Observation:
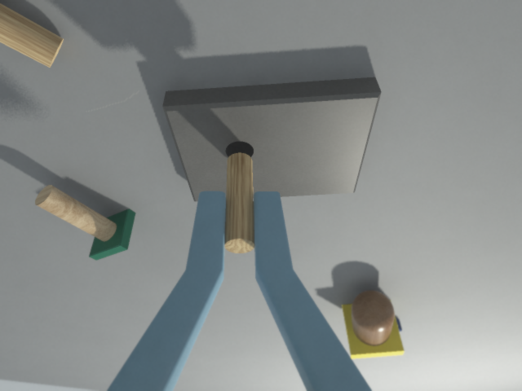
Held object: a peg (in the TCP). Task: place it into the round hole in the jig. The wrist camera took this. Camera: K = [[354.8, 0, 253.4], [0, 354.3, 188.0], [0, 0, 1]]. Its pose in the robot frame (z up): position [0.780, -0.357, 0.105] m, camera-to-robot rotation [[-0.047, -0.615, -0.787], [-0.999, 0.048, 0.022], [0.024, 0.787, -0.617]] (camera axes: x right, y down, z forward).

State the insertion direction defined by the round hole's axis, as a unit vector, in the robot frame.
[0.00, 0.00, -1.00]
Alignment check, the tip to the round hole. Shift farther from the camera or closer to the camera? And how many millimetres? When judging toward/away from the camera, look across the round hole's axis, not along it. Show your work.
Tip at [239, 161], round hole at [239, 151]
Gap along the axis ≈ 2.7 mm
Pushed straight in, it lands at [239, 156]
Its miss has a component of 5.1 px farther from the camera
Scale that way ≈ 1.8 px/mm
Offset = 5.1 / 1.8 = 2.8 mm
Answer: 2.8 mm closer
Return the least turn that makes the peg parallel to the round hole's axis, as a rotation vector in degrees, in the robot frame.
[0, 0, 0]
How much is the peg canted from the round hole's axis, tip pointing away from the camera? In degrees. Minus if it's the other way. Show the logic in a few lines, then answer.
If it were straight, the peg would be seen about 48° from end-on
It's seen about 48° from end-on
Its tail end leans 48 - 48 = 0°
Answer: 0
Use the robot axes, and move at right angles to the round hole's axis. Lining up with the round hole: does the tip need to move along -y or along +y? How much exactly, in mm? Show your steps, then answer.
Move right ≈ 0.0 mm, along [-0.08, -1.00, 0.00]
Move farther from the camera ≈ -2.8 mm, along [-1.00, 0.08, 0.00]
y: 0.0 × -1.0 + -2.8 × 0.08 = -0.2 mm
Answer: 0.2 mm -y
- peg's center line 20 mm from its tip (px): [239, 203]
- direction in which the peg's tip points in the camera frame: [-0.02, -0.79, 0.62]
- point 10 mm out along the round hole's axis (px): [239, 171]
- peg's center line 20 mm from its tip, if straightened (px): [239, 203]
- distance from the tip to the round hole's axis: 2.8 mm
